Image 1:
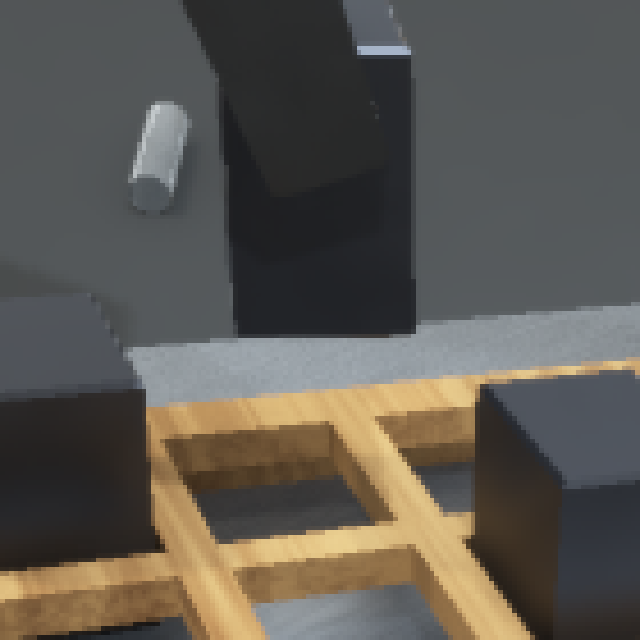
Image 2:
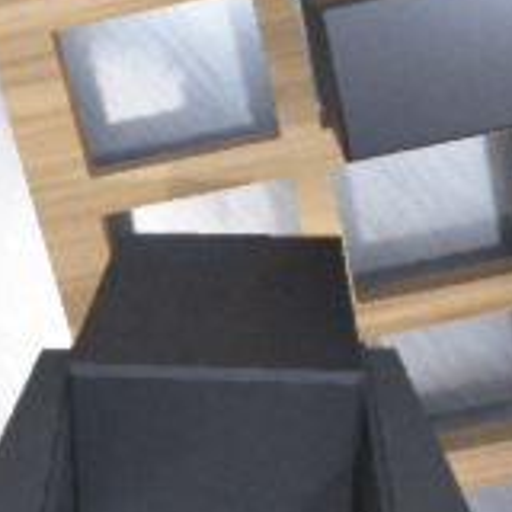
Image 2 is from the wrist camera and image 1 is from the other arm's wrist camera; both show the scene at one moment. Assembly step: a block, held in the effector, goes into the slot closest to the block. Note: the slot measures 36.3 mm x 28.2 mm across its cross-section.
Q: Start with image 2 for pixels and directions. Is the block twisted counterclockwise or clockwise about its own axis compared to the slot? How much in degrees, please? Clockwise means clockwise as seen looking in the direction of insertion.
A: clockwise, 12.4°
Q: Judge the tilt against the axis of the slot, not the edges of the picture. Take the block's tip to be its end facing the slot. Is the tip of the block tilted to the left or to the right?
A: The tip is tilted to the right.
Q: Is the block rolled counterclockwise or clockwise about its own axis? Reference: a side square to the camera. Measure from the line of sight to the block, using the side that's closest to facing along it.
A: counterclockwise
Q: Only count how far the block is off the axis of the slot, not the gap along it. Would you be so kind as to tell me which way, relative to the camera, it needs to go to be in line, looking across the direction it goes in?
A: Away from the camera
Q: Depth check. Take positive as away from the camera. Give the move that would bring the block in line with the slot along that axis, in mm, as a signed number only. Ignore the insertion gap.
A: +7
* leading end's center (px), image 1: (318, 300)
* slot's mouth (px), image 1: (276, 479)
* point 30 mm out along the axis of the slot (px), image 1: (272, 302)
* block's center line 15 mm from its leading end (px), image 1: (314, 202)
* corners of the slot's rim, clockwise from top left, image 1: (159, 438), (329, 420), (398, 521), (217, 545)
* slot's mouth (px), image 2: (210, 265)
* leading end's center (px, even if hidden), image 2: (230, 306)
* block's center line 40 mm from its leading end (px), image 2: (214, 463)
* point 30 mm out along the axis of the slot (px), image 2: (209, 339)
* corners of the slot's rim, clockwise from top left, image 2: (99, 216), (289, 176), (318, 312), (135, 349)
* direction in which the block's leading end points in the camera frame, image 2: [0.06, -0.27, 0.96]
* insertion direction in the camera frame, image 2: [0.00, -0.25, 0.97]
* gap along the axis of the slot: 32 mm
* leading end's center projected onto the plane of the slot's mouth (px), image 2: (228, 232)
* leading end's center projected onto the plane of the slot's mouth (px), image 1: (320, 488)
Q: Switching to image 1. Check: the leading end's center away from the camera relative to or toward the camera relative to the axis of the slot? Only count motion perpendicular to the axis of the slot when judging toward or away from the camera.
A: toward
